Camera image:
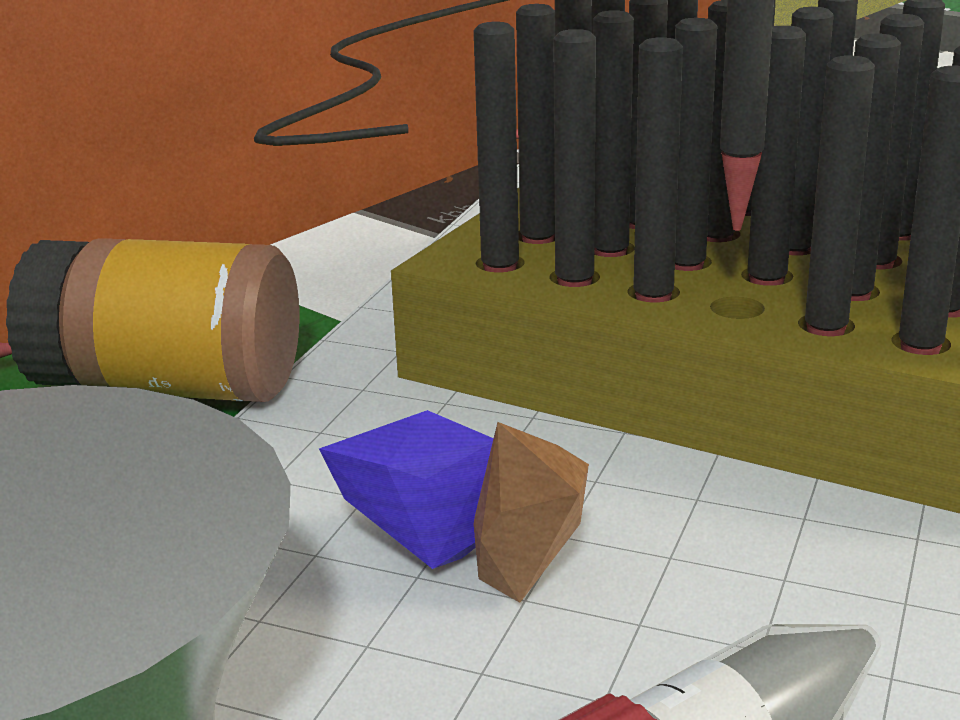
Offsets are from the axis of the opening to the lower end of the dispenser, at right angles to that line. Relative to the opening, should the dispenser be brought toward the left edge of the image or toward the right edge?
It should be brought toward the right edge.
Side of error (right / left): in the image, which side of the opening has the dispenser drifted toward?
Left
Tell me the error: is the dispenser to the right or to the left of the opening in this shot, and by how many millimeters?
To the left, 1.0 millimeters
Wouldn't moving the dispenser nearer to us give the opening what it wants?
Yes
